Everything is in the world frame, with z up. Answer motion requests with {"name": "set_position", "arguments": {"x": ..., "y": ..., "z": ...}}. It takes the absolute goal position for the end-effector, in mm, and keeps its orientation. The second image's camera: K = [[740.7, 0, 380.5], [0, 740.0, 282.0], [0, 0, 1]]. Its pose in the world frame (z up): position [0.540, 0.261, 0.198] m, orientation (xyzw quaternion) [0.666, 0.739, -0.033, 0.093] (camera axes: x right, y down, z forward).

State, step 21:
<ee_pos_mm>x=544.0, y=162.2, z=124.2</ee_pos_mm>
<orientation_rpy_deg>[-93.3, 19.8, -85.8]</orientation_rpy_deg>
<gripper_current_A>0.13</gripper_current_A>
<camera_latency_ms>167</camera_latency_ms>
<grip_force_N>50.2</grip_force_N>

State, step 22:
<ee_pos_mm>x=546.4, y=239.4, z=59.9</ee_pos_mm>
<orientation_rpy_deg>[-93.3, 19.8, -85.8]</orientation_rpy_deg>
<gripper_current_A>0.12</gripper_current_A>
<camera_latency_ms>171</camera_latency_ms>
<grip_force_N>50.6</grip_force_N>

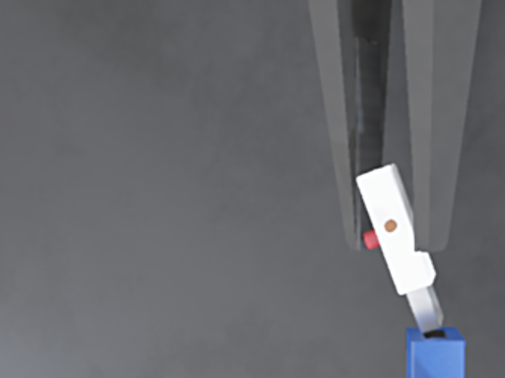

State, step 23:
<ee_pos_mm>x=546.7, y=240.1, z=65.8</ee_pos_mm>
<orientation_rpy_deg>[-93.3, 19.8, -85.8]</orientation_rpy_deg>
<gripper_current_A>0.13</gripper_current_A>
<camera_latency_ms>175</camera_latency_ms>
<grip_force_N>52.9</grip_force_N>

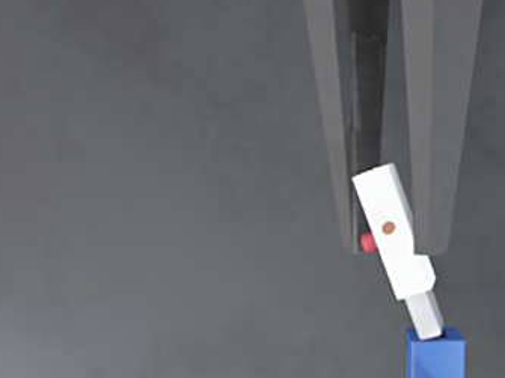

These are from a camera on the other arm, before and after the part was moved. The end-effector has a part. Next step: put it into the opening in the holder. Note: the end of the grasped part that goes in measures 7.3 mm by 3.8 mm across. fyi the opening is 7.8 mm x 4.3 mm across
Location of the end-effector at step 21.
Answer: x=544.0, y=162.2, z=124.2
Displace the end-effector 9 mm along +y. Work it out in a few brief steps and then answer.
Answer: Now at x=546.7, y=240.1, z=65.8
Move by x=0.0, y=9.0, z=0.0
x: 546.7 + 0.0 = 546.7
y: 240.1 + 9.0 = 249.1
z: 65.8 + 0.0 = 65.8
Final answer: {"name": "set_position", "arguments": {"x": 546.7, "y": 249.1, "z": 65.8}}
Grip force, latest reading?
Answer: 52.9 N
